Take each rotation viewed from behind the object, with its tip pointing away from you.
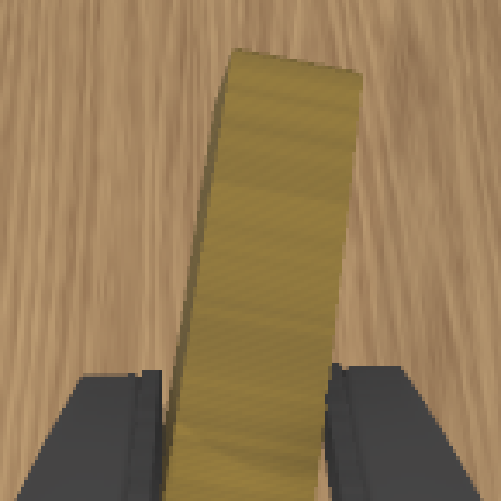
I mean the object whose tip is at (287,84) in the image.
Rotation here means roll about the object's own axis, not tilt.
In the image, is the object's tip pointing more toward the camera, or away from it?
away
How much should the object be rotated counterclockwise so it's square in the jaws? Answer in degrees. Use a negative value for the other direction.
+8.9
